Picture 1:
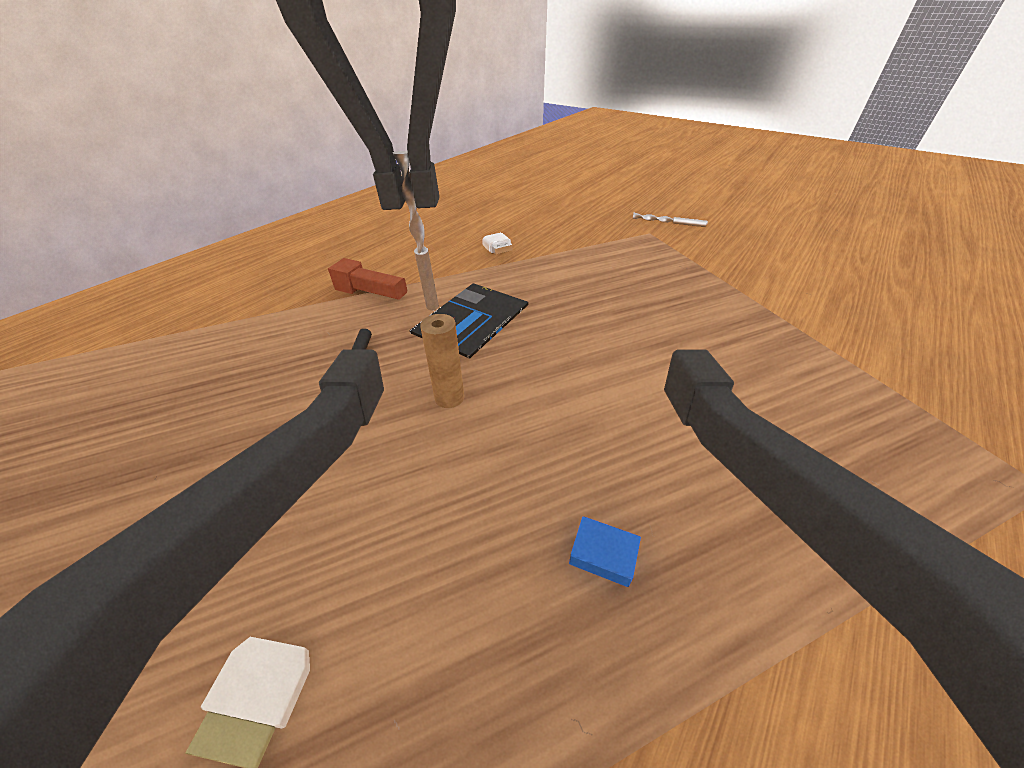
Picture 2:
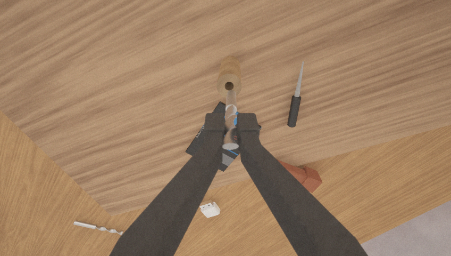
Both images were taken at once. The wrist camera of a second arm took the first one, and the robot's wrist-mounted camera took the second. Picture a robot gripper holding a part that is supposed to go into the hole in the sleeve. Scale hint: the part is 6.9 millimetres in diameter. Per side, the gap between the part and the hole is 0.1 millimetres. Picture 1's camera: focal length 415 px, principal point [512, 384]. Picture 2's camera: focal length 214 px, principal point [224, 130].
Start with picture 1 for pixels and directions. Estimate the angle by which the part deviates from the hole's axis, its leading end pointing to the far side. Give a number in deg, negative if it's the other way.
+7

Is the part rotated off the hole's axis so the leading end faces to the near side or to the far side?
far side

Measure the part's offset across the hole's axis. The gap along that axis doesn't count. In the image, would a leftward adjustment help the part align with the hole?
No

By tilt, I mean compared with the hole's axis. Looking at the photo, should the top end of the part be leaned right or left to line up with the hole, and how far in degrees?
Right, 2°

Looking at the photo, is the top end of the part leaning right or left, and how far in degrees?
Left, 2°

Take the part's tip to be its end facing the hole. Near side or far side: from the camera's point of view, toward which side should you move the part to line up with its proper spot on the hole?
Near side

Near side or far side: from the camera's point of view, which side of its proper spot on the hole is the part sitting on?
Far side
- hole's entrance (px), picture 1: [437, 323]
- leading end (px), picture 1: [432, 307]
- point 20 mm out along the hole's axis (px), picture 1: [432, 293]
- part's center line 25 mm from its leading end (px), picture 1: [425, 269]
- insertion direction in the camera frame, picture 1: [0.01, 0.72, 0.69]
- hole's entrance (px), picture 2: [229, 86]
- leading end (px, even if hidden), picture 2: [231, 94]
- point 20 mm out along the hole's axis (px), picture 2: [228, 96]
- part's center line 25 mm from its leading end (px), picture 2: [231, 104]
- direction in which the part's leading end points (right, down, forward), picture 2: [0.04, -0.42, 0.91]
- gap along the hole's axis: 9.2 mm
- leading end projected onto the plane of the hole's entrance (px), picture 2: [231, 89]
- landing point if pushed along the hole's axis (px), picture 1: [435, 320]

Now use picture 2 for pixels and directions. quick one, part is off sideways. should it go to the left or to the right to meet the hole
to the left

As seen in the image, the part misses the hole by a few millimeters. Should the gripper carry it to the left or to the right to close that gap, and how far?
To the left, 2.1 mm
